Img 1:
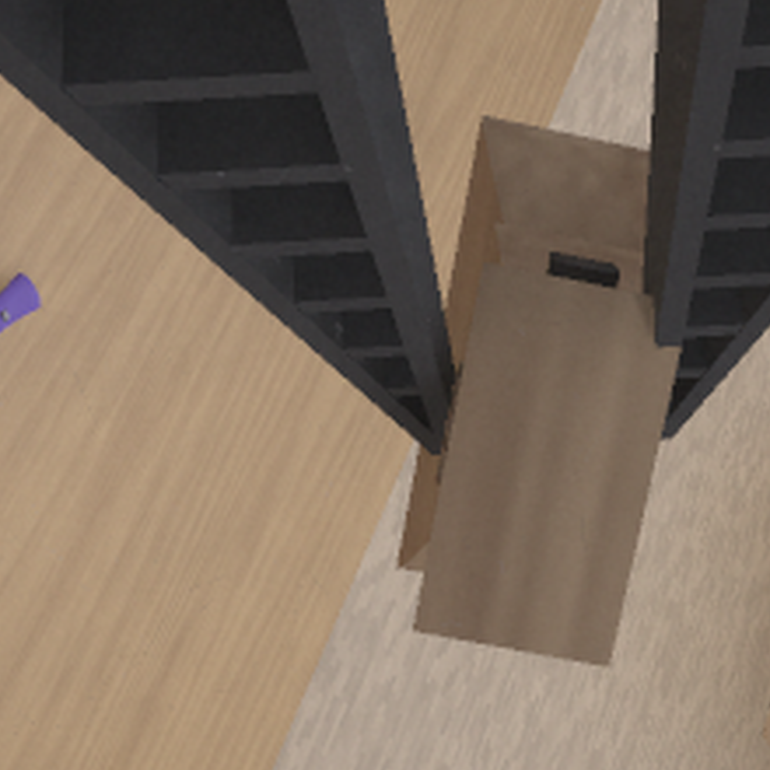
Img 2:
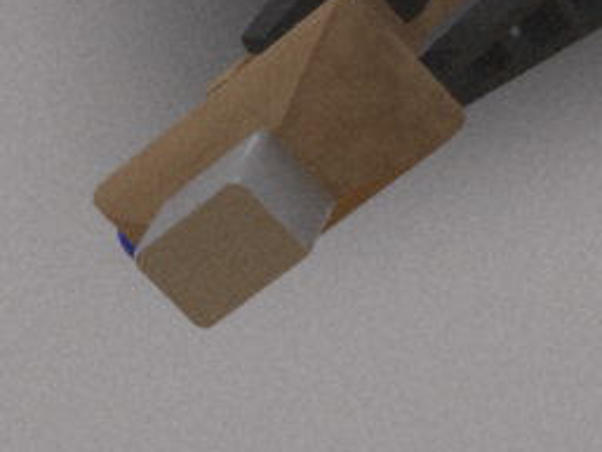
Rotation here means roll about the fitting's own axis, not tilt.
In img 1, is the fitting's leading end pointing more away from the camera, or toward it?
Away
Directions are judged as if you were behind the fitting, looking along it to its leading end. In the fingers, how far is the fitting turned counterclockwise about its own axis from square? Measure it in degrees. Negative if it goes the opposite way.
-15.1
